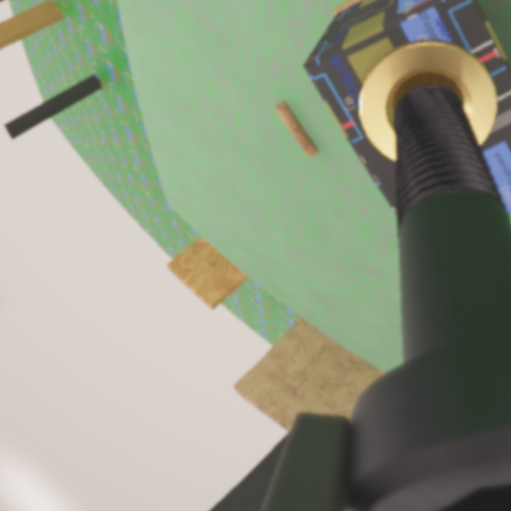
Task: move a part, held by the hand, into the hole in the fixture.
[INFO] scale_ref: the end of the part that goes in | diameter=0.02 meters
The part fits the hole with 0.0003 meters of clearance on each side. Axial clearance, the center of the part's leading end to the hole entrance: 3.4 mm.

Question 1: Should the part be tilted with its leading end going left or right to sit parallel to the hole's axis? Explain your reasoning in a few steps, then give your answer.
Leading end at (429, 116)
50 mm back along its center line: (451, 216)
If it were straight, that would be at (442, 221)
The difference has a component of 9.0 px right
At about 5.56 px/mm, that's 9.0 / 5.56 = 1.6 mm
Its back end leans asin(1.6 / 50) = 2° that way, so its leading end points left
So: right
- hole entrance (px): (429, 108)
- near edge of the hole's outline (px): (424, 74)
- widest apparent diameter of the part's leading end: 67 px
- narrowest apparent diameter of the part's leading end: 60 px
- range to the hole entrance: 14.3 cm
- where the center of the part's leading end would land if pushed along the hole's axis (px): (428, 111)
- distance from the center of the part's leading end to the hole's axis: 0.9 mm
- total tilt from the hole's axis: 2°
